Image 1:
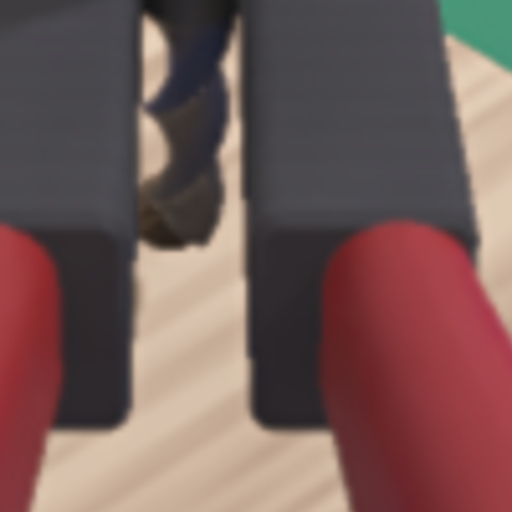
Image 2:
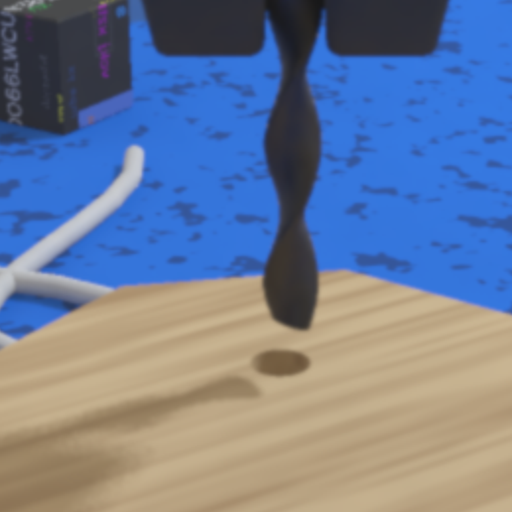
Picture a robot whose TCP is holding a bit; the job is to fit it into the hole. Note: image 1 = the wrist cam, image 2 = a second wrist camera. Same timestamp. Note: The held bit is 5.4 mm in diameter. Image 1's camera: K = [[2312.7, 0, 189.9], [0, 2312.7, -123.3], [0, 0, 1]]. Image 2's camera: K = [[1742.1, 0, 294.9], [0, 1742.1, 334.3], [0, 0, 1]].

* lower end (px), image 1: (183, 216)
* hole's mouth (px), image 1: (169, 211)
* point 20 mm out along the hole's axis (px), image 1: (167, 104)
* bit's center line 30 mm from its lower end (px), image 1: (189, 17)
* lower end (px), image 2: (290, 321)
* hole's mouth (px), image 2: (280, 362)
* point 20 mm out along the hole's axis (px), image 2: (279, 171)
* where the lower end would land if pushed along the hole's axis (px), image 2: (290, 373)
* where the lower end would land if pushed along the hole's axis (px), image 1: (183, 242)
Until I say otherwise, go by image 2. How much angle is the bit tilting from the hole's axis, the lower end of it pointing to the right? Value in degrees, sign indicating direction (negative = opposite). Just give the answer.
-0.8
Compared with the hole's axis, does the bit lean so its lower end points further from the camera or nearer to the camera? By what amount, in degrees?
nearer, 2.5 degrees
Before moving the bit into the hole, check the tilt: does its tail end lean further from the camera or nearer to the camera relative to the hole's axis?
further
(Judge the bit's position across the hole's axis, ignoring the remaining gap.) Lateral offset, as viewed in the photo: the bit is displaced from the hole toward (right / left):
Right
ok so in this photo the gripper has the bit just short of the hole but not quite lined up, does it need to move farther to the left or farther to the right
farther to the left
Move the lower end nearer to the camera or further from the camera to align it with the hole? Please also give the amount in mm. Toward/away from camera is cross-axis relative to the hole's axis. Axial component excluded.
further, 2.3 mm
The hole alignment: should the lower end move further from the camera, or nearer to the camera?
further
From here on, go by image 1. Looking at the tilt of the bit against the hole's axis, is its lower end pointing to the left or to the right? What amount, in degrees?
left, 0.8 degrees
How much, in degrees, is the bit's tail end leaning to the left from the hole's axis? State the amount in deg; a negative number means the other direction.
-0.8
